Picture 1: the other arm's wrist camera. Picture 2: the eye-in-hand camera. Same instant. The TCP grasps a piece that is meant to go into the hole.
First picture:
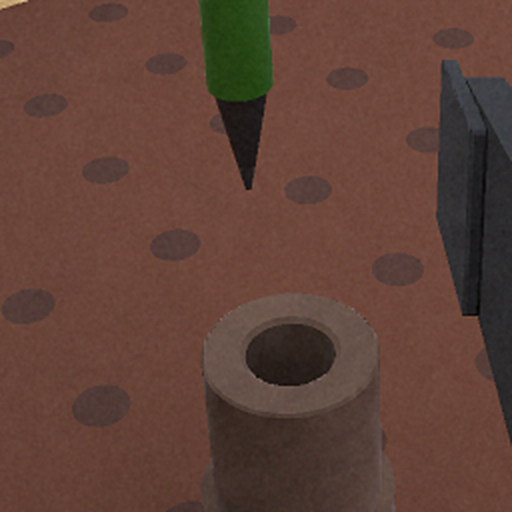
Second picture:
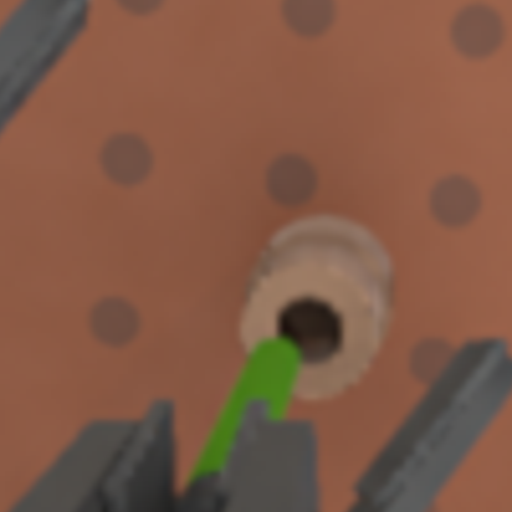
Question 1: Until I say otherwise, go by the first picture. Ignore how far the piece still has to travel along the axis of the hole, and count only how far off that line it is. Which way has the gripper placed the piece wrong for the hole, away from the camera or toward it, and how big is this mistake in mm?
Away from the camera, 1 mm.

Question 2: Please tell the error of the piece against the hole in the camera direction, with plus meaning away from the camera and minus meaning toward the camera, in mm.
+1 mm

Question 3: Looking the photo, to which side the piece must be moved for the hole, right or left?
Right
